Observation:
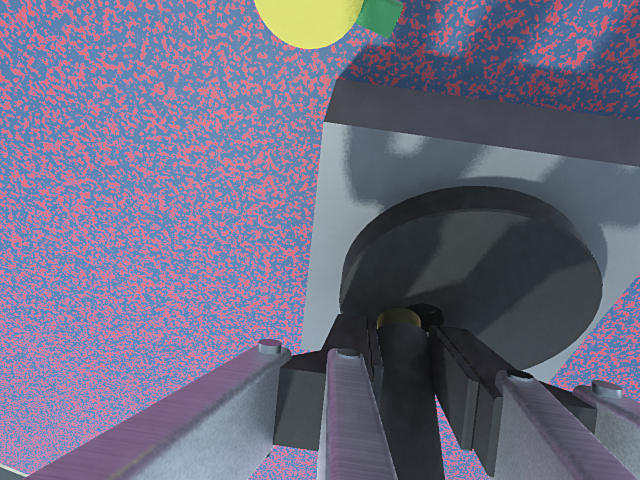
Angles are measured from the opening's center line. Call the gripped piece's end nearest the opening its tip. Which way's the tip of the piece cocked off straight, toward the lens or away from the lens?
Toward
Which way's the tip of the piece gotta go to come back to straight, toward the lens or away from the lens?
Away
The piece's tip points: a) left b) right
a
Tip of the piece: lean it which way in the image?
Right
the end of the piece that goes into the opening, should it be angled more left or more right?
right
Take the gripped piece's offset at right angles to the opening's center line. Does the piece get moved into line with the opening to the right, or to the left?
right
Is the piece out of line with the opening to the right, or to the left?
left
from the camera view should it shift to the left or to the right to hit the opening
to the right
